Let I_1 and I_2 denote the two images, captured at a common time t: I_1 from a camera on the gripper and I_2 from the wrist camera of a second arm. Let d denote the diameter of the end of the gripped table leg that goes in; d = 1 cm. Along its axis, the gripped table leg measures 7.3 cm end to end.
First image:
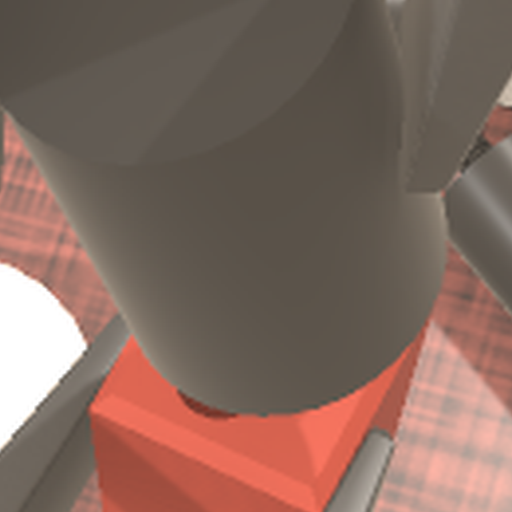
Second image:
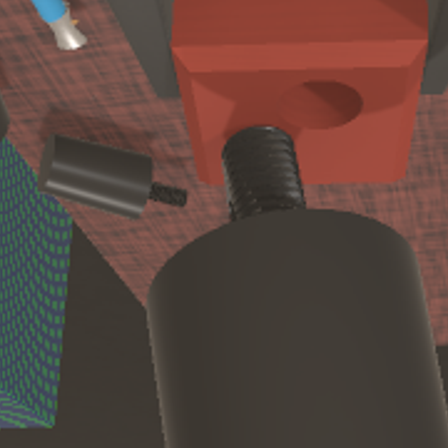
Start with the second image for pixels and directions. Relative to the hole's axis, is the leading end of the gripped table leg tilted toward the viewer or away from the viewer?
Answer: away
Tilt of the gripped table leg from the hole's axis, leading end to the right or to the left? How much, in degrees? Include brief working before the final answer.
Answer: Leading end at (257, 150)
30 mm back along its center line: (289, 340)
If it were straight, that would be at (251, 364)
The difference has a component of 37.8 px to the right
At about 8.27 px/mm, that's 37.8 / 8.27 = 4.6 mm
Its rear end leans asin(4.6 / 30) = 9° that way, so its leading end points to the left
Answer: 9 deg left
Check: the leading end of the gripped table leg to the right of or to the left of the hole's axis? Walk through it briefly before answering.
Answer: Leading end at (257, 150), hole at (319, 105)
Gap along the axis ≈ 1.3 mm
Pushed straight in, it lands at (257, 141)
Its miss has a component of 61.6 px to the left
Scale that way ≈ 7.8 px/mm
Offset = 61.6 / 7.8 = 7.9 mm
Answer: left
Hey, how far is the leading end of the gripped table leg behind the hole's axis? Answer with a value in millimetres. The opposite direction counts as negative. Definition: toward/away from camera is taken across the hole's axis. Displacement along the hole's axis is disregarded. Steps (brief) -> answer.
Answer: The second image: leading end at (257, 150), hole at (319, 105)
The first image: leading end at (316, 344), hole at (220, 376)
Let g be the gap along the axis, d the offset away from the second image's camera, and s the offset to the right in the second image
s ≈ -7.9 mm
In the second image it looks 5.4 mm out along the axis: 0.83 g + 0.55 d + 0.02 s = 5.4
In the first image it looks 3.9 mm out along the axis: 0.44 g + 0.8 d + 0.4 s = 3.9
Solving: g = 1.3 mm, d = 8.1 mm
Answer: +8.1
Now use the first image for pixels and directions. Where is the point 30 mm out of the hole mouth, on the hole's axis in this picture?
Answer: (227, 238)
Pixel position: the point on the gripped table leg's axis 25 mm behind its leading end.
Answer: (277, 253)
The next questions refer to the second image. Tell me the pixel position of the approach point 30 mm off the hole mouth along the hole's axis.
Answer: (318, 331)
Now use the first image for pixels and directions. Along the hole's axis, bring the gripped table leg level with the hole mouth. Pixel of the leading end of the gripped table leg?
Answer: (315, 349)
